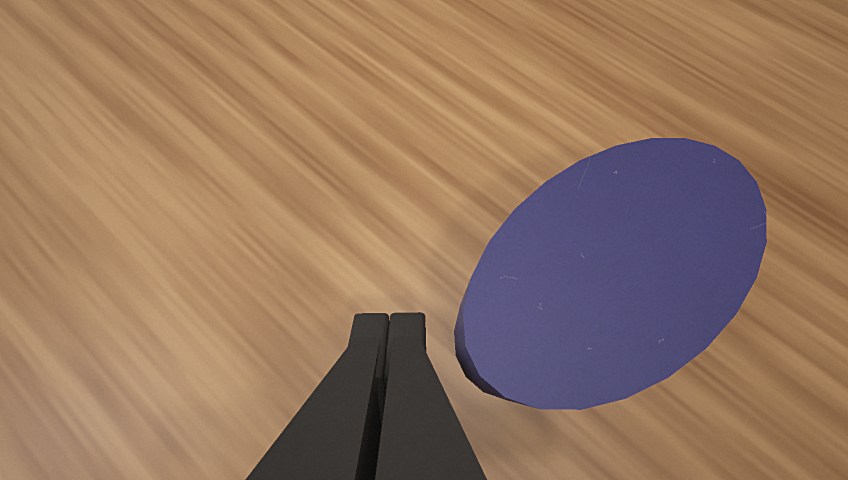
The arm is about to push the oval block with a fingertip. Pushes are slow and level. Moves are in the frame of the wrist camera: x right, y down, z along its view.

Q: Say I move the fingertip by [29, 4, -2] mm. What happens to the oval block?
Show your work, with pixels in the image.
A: The push goes from [392, 341] to [504, 357].
In the image, it goes mostly right.
The center of mass is at [590, 278]. Projected to the push's height, it's at [577, 286].
The push's line passes below the center of mass.
Pushing right, below the center of mass, turns it counterclockwise.
Answer: It slides, and turns counterclockwise by about 15° (seen from above).
